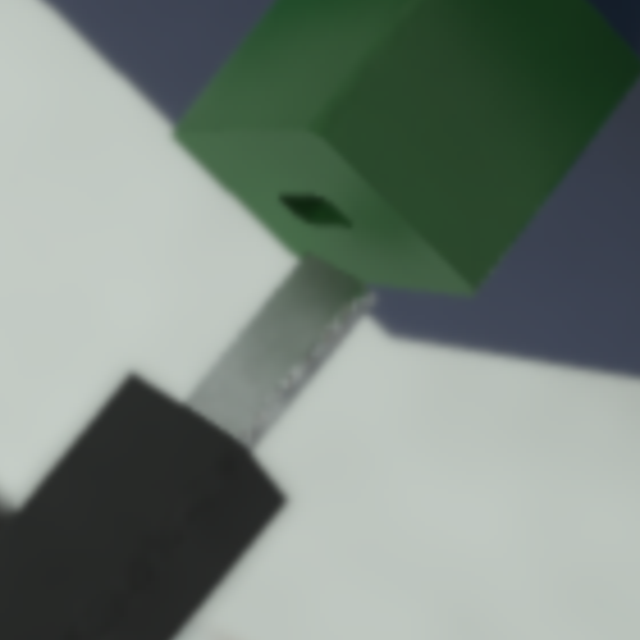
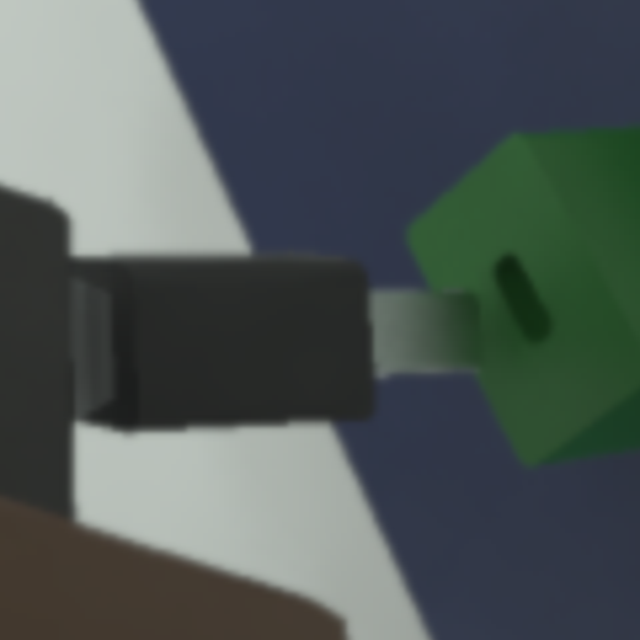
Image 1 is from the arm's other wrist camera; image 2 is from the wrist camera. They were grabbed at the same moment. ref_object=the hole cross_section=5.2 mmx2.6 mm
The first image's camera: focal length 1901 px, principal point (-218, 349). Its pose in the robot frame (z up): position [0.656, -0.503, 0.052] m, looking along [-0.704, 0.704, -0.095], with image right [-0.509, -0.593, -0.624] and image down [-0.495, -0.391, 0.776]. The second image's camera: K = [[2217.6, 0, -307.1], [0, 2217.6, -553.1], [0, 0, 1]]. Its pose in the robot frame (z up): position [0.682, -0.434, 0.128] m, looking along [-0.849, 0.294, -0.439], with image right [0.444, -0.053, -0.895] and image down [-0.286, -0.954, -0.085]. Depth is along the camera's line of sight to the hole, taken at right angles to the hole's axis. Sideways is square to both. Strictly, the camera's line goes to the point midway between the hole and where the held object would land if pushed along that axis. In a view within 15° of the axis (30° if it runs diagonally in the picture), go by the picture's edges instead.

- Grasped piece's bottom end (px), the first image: (341, 275)
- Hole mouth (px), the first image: (314, 210)
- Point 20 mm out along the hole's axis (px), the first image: (82, 508)
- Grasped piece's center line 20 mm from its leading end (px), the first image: (102, 567)
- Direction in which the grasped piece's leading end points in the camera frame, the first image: [0.64, -0.77, 0.03]
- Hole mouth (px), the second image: (521, 298)
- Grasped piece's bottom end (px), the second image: (470, 329)
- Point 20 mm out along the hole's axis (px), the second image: (263, 327)
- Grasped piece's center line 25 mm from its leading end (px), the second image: (128, 340)
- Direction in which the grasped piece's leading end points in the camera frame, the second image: [0.91, 0.13, 0.39]
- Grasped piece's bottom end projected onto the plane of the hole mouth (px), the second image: (488, 327)
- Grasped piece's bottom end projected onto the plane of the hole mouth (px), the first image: (358, 253)
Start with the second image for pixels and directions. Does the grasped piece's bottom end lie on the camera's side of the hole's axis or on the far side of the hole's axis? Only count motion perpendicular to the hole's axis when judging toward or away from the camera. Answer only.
Far side
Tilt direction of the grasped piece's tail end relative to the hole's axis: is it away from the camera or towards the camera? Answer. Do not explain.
Away
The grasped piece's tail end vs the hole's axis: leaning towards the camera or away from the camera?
Away
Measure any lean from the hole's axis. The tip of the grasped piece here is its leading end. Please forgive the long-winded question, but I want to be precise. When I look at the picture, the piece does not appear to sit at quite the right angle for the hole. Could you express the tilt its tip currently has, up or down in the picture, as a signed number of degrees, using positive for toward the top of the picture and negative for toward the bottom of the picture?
-4°
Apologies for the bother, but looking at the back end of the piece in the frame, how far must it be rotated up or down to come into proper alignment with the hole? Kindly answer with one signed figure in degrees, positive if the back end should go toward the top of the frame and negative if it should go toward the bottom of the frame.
-4°
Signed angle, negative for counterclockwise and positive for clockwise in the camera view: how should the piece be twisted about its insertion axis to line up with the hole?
-31°
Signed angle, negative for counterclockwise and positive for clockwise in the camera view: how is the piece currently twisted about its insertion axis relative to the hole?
31°
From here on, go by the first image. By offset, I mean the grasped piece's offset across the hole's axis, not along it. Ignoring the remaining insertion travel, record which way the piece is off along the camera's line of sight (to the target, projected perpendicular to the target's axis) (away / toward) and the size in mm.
Away, 1.5 mm
